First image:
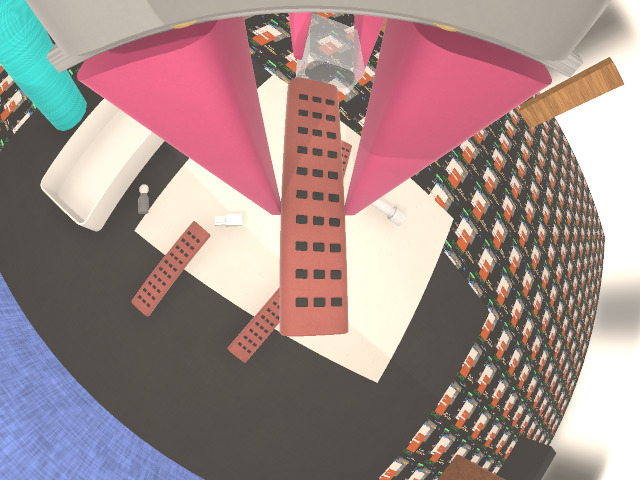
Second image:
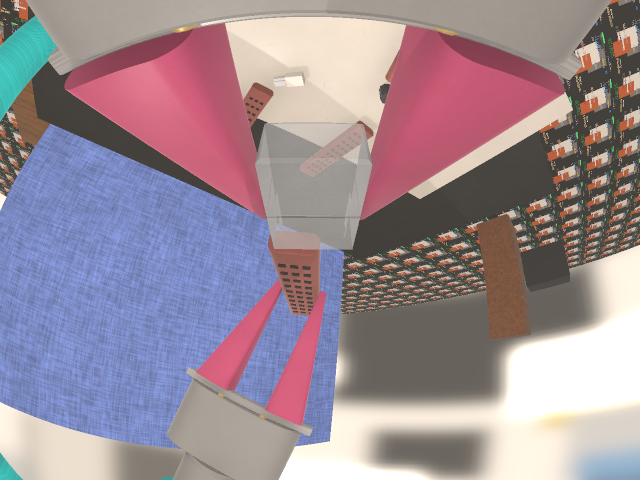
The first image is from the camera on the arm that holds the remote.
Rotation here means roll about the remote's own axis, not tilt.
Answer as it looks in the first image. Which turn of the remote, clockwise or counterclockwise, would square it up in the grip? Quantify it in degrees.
16.7 deg counterclockwise
